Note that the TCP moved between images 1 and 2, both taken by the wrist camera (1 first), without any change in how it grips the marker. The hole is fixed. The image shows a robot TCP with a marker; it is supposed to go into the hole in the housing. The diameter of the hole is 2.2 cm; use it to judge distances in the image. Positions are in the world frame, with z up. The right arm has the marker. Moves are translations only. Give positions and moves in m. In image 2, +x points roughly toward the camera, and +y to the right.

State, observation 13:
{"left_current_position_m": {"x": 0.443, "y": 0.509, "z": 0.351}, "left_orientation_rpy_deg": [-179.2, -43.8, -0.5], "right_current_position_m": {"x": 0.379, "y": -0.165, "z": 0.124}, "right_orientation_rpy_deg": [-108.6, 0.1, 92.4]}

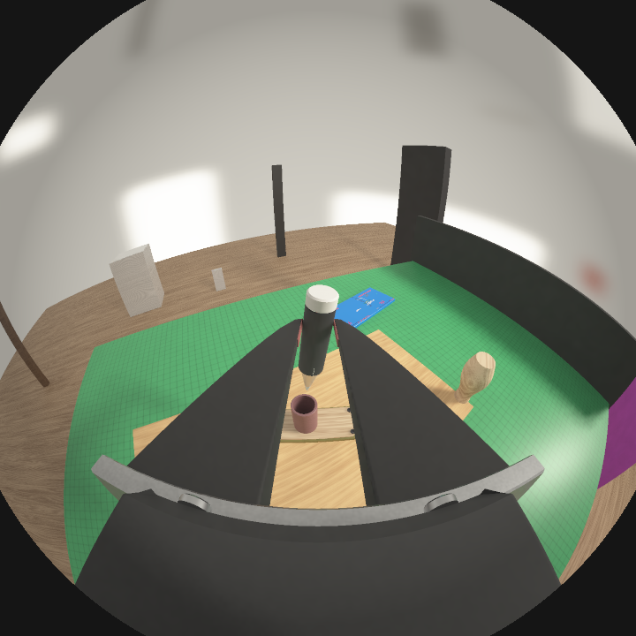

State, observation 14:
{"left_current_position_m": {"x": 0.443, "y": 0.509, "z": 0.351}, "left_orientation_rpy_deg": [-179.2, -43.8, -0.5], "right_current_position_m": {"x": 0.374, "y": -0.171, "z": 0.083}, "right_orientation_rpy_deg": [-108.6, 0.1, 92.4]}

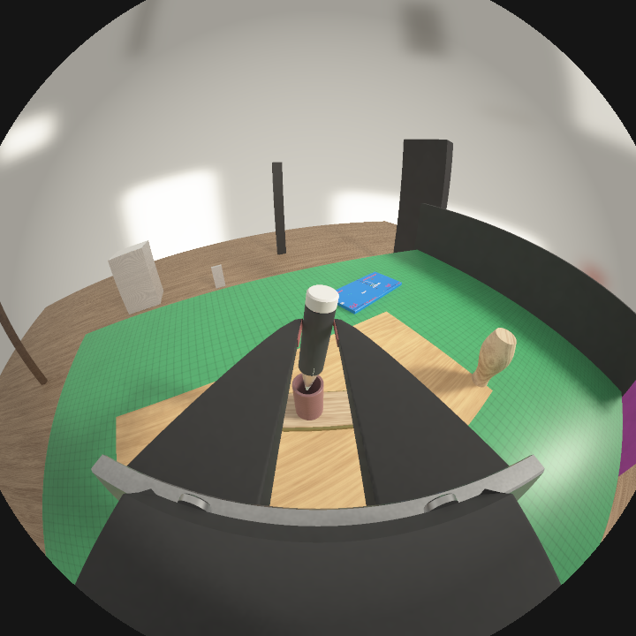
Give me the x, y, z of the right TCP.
{"x": 0.374, "y": -0.171, "z": 0.083}
